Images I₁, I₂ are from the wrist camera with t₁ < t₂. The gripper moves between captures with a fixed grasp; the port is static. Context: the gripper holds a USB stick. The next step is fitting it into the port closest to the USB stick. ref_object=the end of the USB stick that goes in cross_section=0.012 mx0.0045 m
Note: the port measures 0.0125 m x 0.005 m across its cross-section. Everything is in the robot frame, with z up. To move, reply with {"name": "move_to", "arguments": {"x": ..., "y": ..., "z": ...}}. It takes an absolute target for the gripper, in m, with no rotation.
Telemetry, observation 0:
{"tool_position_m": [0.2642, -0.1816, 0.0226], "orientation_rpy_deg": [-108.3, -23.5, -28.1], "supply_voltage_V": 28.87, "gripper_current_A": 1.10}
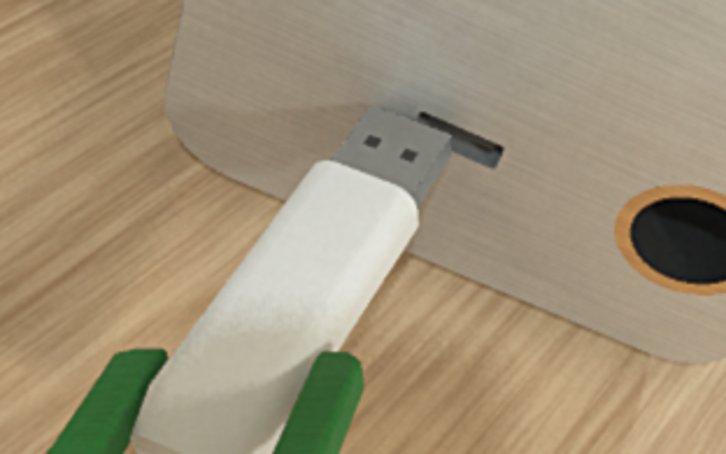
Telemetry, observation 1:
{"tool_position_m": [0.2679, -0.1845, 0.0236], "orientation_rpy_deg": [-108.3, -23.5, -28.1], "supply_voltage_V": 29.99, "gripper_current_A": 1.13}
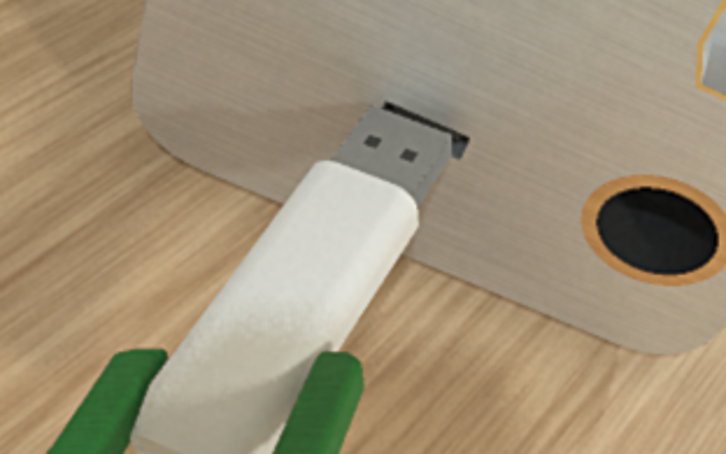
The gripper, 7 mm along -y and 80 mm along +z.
{"name": "move_to", "arguments": {"x": 0.2679, "y": -0.1915, "z": 0.1036}}

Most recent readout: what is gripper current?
1.13 A
